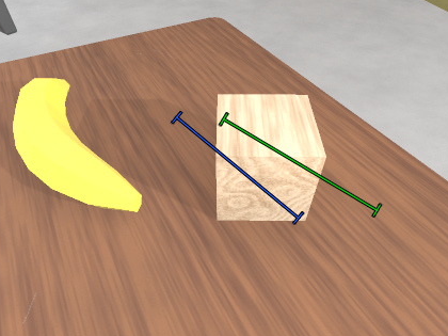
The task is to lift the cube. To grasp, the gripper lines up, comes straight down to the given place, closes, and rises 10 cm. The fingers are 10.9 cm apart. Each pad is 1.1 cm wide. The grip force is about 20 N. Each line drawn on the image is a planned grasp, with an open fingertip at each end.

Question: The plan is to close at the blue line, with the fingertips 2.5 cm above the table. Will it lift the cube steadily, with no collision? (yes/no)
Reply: no
